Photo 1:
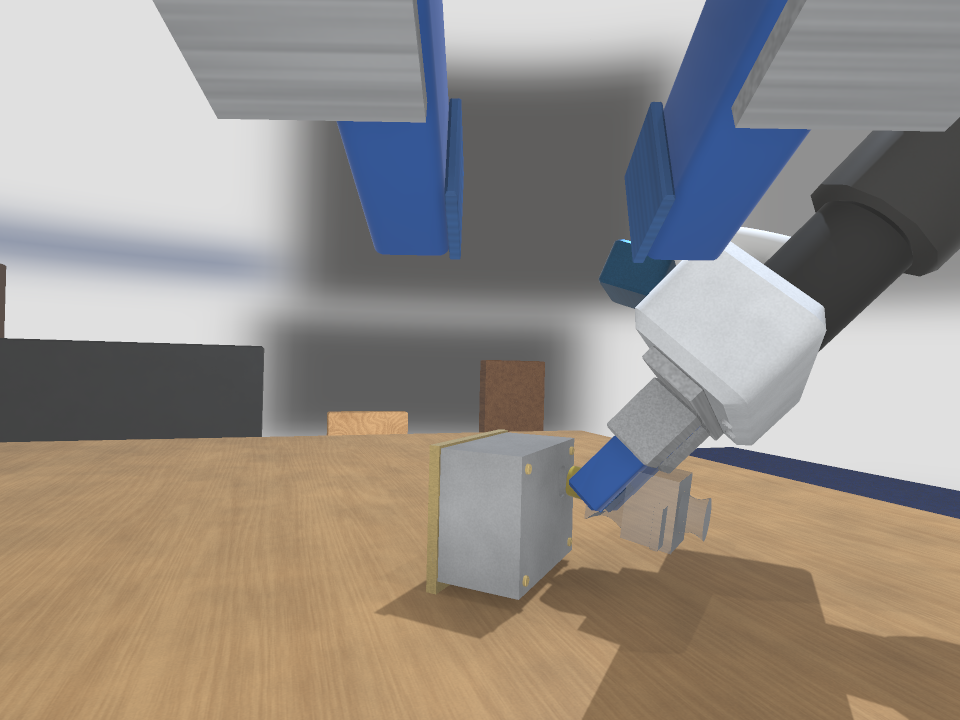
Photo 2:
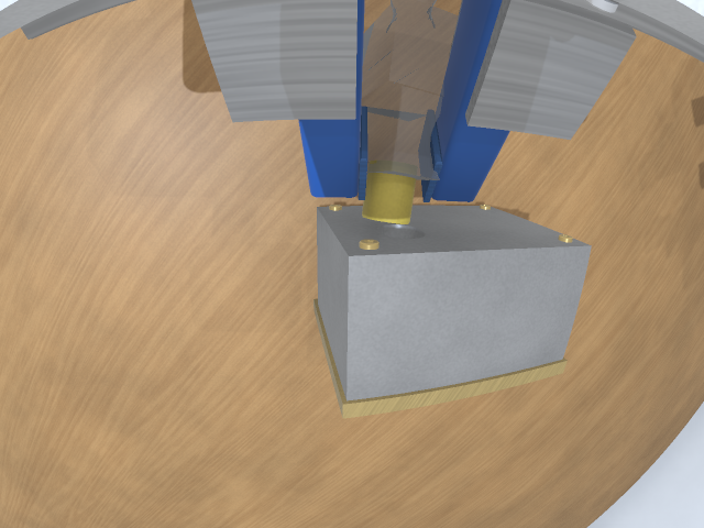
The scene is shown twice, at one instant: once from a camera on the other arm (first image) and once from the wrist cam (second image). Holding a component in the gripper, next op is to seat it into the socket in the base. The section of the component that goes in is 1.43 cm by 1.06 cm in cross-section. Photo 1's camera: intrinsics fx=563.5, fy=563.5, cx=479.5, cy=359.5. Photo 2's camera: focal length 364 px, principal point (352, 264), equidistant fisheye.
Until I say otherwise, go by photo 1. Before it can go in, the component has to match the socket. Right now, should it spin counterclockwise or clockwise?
clockwise
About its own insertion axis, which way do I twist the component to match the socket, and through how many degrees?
Clockwise, through 4 degrees.
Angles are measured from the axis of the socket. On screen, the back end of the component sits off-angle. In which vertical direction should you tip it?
Up
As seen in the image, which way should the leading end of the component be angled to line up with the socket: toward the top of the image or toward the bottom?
bottom
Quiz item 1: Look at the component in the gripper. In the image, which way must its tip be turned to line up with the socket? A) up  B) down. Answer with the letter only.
B
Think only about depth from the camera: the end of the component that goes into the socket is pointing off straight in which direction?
Away from the camera
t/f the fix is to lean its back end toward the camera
false
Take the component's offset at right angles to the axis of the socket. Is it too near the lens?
No
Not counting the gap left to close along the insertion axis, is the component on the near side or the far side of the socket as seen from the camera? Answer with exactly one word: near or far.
far
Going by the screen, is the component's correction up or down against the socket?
The correction is down on the screen.
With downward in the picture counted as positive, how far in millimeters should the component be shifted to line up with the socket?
+0.9 mm
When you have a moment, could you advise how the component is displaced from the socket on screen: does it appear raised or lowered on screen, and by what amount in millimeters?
Raised, 0.9 mm
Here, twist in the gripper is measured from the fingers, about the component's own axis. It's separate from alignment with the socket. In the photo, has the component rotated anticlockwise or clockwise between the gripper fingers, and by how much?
It has rotated 17° anticlockwise between the fingers.
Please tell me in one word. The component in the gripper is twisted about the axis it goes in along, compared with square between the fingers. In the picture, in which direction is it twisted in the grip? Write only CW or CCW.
CCW
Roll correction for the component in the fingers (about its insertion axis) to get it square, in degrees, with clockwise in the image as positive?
17°
